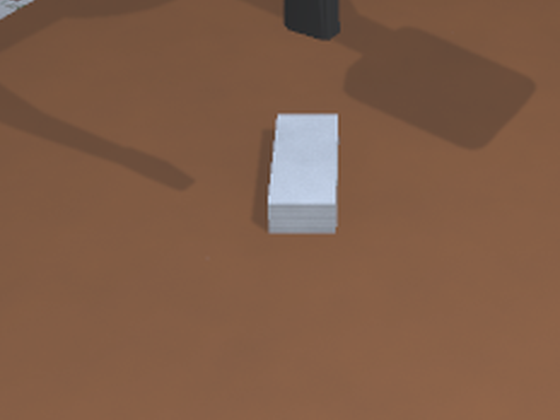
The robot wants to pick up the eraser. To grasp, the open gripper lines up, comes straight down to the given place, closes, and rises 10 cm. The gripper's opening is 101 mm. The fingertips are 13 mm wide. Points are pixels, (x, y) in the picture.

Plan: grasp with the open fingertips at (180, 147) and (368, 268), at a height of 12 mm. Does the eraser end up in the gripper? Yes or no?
No
